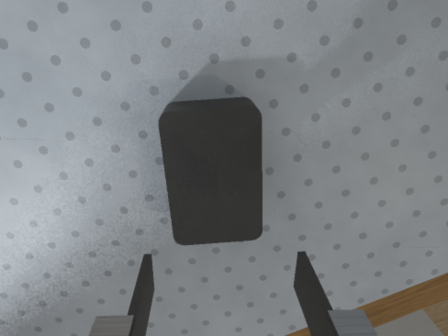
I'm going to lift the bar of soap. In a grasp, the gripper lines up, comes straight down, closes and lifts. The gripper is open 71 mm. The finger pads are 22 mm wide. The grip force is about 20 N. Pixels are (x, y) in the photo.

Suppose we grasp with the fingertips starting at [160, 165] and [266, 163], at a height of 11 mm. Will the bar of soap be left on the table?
No
